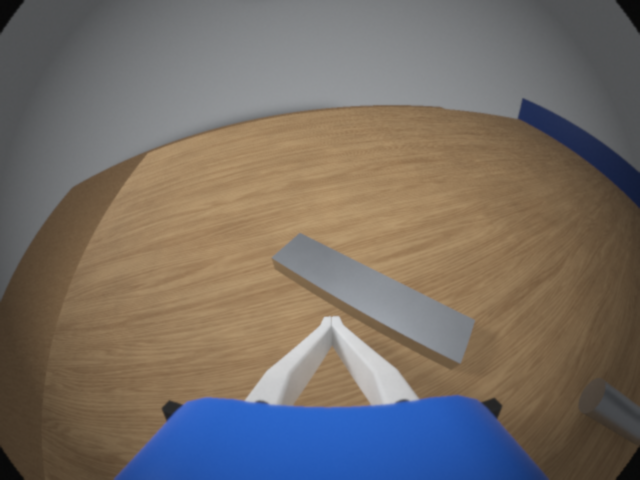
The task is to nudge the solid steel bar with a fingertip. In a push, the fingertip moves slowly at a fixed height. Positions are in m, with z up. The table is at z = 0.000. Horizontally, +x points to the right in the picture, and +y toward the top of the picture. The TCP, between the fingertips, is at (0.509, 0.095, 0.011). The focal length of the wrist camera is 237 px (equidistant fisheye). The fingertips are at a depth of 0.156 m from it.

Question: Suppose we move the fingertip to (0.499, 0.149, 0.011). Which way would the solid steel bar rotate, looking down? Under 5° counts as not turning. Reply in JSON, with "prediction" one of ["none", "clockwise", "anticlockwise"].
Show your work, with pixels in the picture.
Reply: The push goes from (331, 327) to (317, 267).
In the picture, it goes mostly up.
The center of mass is at (368, 295).
The push's line passes left of the center of mass.
Pushing up, left of the center of mass, turns it clockwise.
Answer: {"prediction": "clockwise"}
